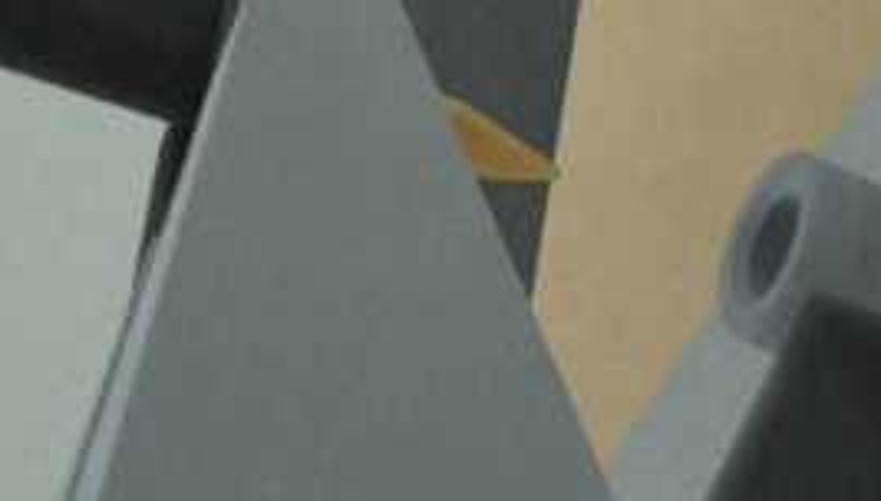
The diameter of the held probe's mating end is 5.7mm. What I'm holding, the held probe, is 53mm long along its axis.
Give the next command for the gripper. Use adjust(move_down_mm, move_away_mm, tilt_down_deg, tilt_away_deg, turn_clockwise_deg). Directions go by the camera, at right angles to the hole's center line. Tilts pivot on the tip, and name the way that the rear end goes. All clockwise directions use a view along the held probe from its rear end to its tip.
adjust(-1.6, -0.7, -5, 1, 0)
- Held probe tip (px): (559, 175)
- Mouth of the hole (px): (763, 240)
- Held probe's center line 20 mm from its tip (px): (303, 90)
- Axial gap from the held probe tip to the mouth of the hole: 15.9 mm
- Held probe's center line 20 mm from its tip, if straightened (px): (311, 66)
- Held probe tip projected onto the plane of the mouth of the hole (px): (752, 259)
